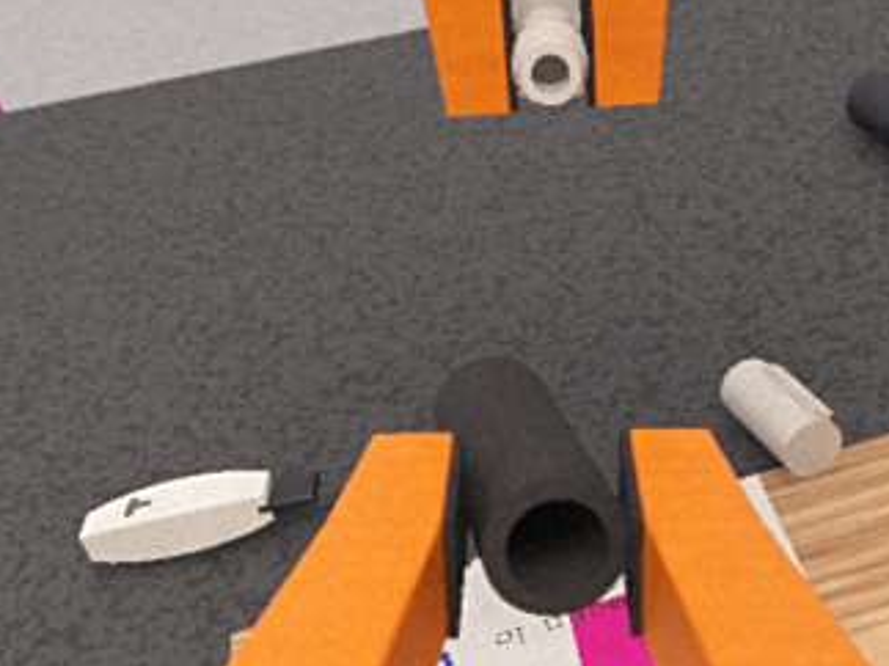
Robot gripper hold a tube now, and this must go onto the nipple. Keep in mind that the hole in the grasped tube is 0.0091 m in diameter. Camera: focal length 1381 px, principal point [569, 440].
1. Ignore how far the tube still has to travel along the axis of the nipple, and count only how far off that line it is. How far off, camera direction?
34 mm too far from the camera.
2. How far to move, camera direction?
34 mm toward the camera.
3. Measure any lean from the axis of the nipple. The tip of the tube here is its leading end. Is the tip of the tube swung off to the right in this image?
No.
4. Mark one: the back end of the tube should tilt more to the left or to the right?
left
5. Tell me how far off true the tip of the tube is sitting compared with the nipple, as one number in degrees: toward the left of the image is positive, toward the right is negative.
10°
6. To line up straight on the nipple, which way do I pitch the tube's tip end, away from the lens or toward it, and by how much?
Toward the lens, 6°
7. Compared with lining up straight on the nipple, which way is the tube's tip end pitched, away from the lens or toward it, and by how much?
Away from the lens, 6°
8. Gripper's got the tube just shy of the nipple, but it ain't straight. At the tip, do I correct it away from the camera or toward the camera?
Toward
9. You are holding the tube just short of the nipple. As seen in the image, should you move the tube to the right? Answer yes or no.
Yes
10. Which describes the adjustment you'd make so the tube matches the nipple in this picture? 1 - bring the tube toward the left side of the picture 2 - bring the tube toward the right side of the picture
2
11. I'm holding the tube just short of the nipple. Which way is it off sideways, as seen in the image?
Left.
